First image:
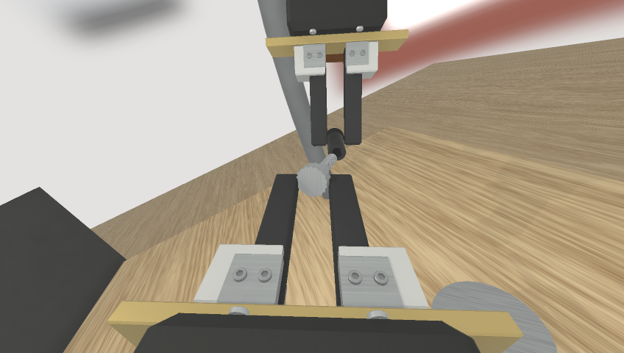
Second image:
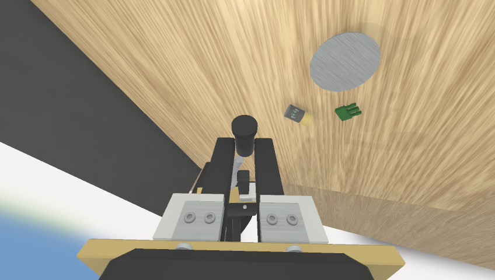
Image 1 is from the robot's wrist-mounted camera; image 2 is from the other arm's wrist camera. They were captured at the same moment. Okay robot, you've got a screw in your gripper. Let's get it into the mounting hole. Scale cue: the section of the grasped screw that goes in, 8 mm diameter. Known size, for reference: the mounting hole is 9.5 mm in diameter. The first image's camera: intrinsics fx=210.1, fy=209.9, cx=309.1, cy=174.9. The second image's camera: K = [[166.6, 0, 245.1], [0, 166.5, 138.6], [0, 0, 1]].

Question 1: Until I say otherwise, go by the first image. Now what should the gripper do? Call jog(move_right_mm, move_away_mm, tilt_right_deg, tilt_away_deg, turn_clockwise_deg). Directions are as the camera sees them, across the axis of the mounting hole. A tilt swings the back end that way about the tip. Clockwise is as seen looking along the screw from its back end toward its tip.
jog(4.4, 3.0, 17, 13, 0)
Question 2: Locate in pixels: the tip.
[332, 158]
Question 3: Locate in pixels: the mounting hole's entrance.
[336, 152]
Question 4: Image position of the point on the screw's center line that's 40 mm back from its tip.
[314, 178]
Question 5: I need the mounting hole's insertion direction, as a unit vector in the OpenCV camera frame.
[0.03, -0.54, 0.84]
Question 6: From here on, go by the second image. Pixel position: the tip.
[239, 158]
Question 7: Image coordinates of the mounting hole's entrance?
[244, 149]
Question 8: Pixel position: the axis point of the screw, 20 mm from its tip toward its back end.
[233, 170]
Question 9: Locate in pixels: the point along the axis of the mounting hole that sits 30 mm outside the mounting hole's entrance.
[245, 163]
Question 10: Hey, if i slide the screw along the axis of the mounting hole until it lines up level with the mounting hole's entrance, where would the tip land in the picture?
[239, 151]
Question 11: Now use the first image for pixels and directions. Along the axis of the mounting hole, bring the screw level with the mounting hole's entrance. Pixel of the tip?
[331, 150]
